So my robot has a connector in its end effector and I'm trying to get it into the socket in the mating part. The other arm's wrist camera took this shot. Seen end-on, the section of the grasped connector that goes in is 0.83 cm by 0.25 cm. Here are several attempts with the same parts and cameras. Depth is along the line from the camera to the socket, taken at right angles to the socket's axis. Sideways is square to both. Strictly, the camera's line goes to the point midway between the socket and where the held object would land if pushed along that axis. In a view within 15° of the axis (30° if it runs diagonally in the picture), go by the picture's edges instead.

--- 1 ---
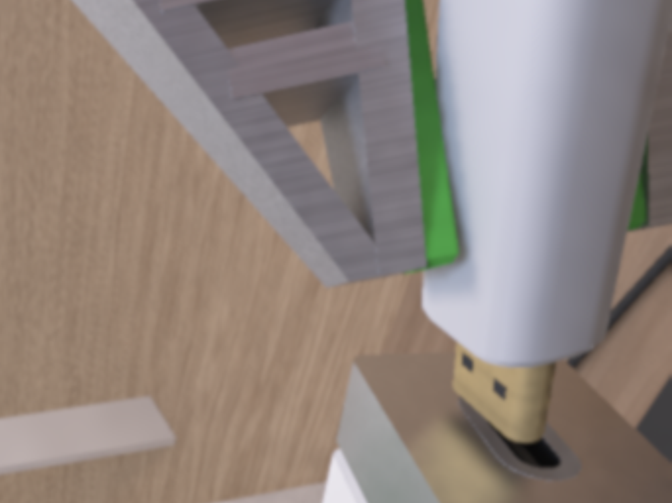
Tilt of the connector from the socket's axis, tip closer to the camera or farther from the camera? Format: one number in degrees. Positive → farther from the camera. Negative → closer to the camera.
6
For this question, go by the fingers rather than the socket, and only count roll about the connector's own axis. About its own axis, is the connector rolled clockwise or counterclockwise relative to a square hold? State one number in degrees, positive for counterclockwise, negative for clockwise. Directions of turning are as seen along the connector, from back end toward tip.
9
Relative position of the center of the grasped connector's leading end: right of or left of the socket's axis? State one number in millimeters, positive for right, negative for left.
-2
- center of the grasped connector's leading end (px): (496, 410)
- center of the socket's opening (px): (516, 431)
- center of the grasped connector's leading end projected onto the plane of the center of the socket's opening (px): (489, 428)

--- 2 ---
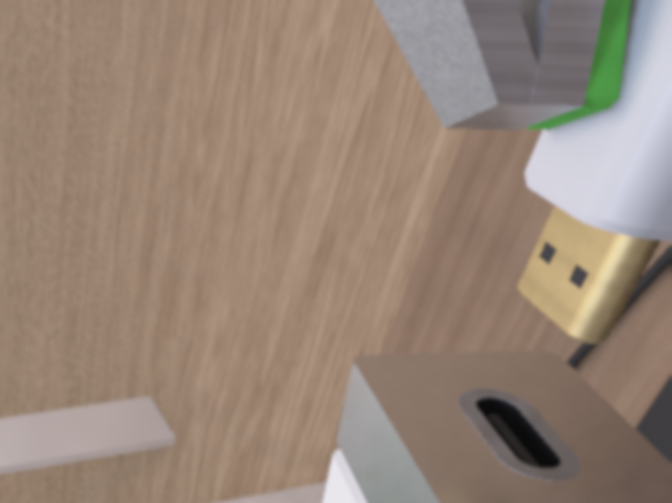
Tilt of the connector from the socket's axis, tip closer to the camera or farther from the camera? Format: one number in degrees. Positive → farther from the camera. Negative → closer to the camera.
-5
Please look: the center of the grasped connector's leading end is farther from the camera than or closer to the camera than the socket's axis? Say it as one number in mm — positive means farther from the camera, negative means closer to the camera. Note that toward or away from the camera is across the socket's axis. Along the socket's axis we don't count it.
0
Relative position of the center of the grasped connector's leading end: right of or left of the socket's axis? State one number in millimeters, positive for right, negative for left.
0
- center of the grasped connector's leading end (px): (558, 314)
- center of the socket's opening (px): (516, 431)
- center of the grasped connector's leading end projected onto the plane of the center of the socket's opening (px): (515, 430)

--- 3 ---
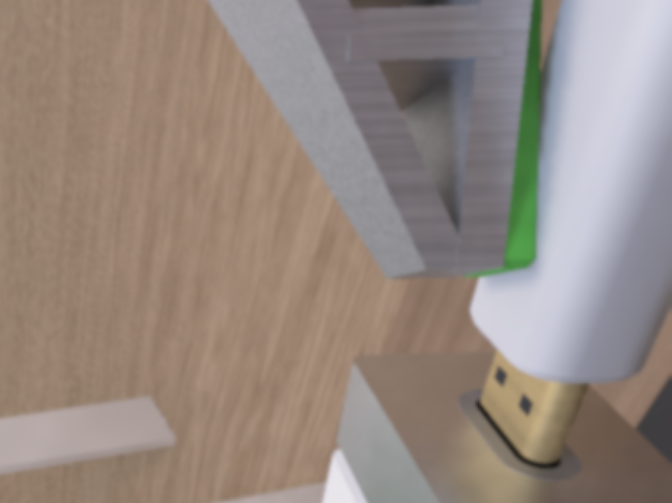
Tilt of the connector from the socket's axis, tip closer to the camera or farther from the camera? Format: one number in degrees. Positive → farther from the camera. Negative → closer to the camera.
0
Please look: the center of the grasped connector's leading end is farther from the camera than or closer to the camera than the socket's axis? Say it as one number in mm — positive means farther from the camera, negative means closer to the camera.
0
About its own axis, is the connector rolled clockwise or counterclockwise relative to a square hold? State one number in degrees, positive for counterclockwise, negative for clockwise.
0
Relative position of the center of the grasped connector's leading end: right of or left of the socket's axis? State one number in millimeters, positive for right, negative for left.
0
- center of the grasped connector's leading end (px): (516, 429)
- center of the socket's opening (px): (516, 431)
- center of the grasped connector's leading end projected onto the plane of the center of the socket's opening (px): (516, 431)

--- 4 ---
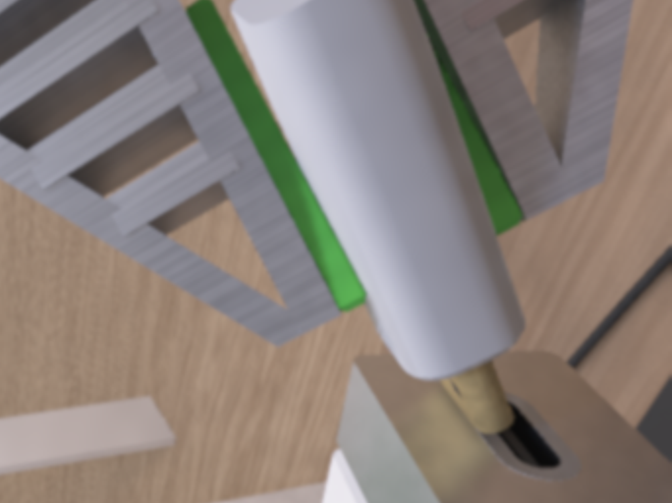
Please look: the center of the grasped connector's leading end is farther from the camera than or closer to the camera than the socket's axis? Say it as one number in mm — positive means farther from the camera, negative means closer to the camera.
2
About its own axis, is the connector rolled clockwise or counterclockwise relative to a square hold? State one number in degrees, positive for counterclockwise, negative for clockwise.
0
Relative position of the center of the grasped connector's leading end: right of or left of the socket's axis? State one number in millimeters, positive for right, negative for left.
-3
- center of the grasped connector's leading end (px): (476, 400)
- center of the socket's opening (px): (516, 431)
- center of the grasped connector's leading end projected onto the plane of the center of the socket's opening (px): (474, 408)

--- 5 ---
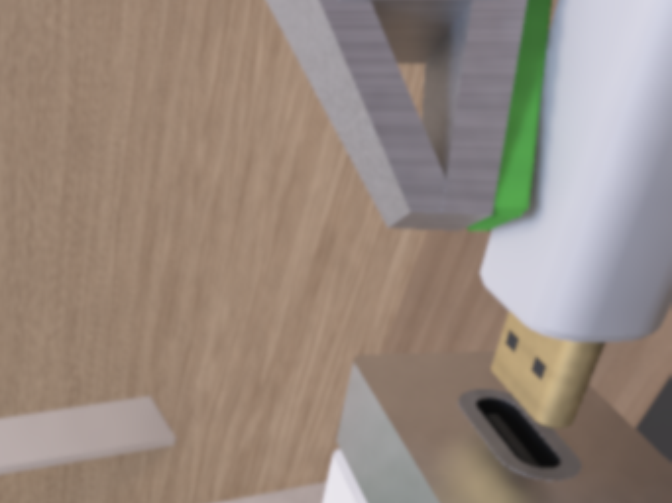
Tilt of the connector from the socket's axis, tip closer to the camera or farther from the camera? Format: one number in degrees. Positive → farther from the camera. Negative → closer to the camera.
0
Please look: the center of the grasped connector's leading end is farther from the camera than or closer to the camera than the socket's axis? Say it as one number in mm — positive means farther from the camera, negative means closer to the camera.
0
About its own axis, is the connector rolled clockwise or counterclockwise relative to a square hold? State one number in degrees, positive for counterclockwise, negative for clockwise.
11
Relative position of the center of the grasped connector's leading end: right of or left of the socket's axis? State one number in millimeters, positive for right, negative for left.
0
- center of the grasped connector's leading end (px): (529, 396)
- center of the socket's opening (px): (516, 431)
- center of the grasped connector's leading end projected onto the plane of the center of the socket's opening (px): (516, 431)

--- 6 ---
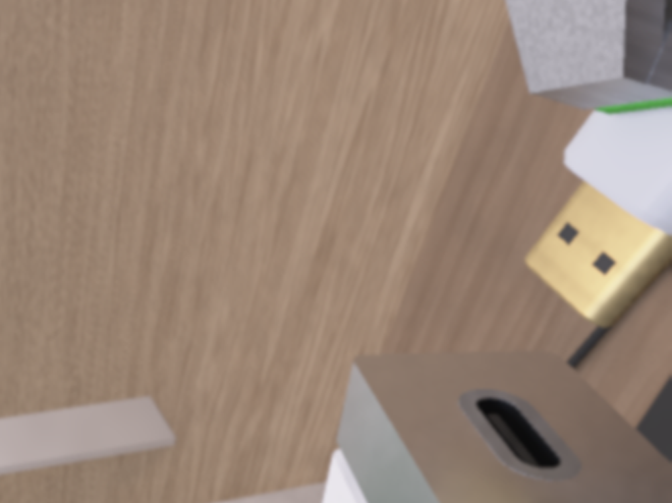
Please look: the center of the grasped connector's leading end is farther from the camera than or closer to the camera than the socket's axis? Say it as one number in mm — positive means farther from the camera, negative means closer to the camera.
5
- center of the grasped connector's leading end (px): (565, 292)
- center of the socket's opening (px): (516, 431)
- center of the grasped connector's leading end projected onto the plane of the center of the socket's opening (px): (526, 399)

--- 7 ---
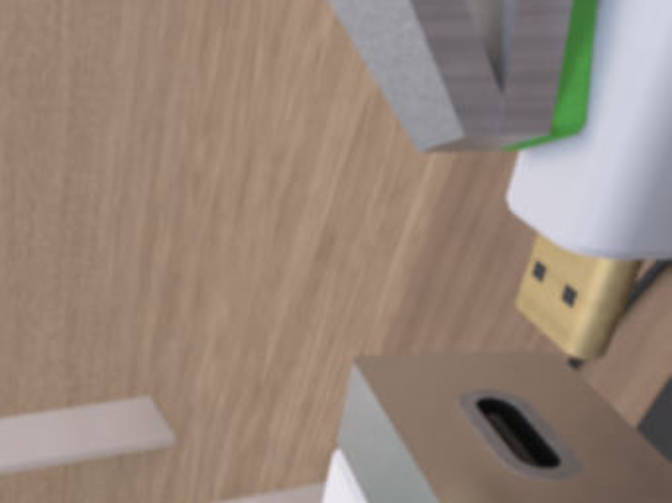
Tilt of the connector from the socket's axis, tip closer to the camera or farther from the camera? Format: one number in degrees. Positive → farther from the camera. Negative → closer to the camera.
0
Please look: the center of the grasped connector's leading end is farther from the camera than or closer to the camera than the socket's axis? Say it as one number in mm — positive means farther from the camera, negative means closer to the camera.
0
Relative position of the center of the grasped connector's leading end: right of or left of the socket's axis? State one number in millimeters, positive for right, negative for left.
0
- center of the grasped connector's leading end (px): (556, 330)
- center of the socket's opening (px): (516, 431)
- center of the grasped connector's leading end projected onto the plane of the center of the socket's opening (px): (519, 432)

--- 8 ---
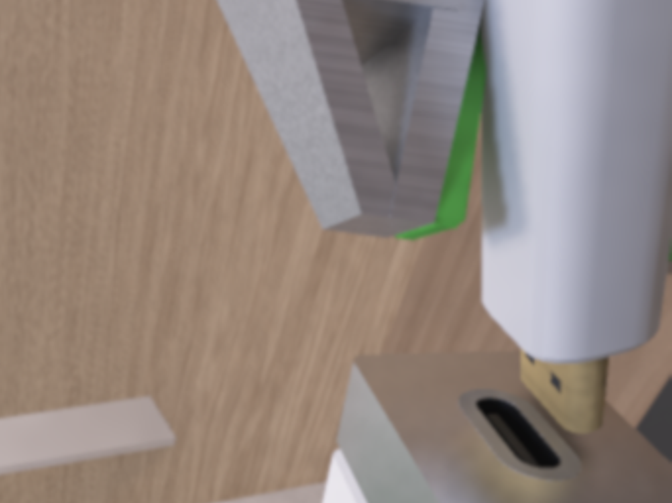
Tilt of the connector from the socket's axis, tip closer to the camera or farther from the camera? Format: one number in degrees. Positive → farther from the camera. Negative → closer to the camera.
10
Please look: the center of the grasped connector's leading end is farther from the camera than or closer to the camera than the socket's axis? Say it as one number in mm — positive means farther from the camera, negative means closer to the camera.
4
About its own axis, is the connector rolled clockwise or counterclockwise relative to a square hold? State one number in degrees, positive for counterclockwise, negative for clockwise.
0
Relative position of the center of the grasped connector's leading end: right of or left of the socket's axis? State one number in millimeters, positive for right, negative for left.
2
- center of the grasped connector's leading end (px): (559, 401)
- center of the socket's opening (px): (516, 431)
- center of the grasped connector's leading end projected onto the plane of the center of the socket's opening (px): (554, 412)
